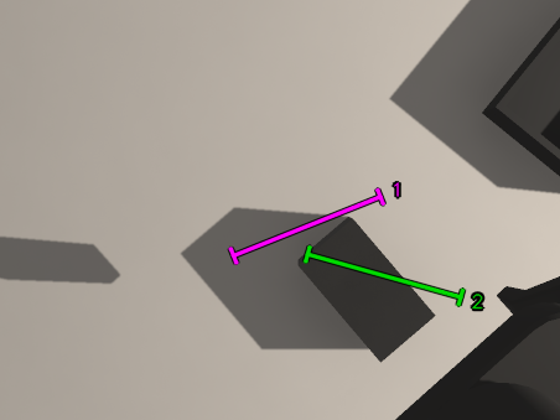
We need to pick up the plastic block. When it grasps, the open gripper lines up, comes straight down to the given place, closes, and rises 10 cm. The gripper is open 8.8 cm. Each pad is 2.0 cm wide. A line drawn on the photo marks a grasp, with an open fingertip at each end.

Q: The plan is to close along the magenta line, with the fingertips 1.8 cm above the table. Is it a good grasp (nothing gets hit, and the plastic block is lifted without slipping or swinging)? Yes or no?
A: No
